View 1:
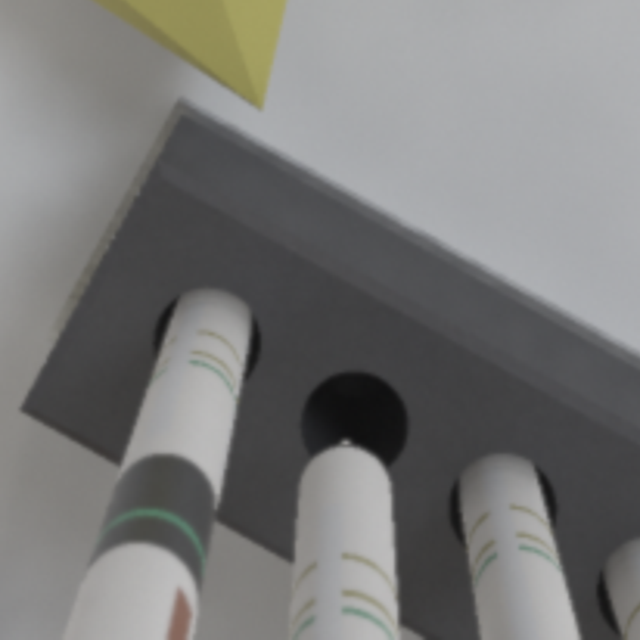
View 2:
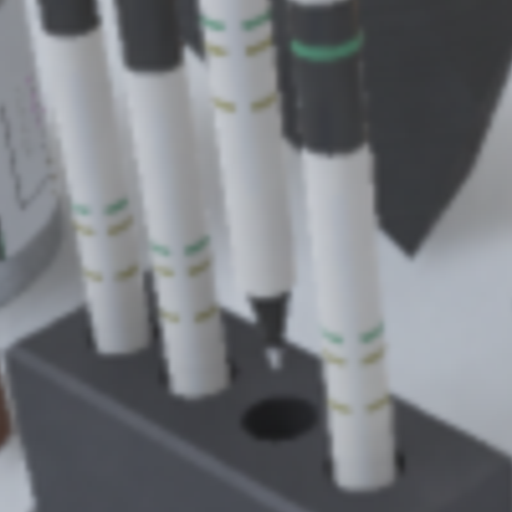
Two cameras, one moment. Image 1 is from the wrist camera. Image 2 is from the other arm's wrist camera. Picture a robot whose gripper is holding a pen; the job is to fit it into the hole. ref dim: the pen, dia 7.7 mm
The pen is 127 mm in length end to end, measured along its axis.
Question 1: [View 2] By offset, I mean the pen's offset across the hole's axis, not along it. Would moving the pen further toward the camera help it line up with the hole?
No
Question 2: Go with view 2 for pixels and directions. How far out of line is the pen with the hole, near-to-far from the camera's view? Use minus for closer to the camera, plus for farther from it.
-1.0 mm
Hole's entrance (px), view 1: (354, 425)
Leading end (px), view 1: (345, 445)
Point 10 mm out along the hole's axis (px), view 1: (354, 457)
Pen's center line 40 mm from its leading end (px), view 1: (343, 613)
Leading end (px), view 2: (277, 366)
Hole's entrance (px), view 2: (279, 418)
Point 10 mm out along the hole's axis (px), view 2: (272, 355)
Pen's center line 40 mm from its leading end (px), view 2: (244, 88)
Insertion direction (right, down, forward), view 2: [0.03, 0.79, 0.62]
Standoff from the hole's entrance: 8.9 mm
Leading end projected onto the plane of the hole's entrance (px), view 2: (284, 422)
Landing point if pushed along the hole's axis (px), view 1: (345, 417)
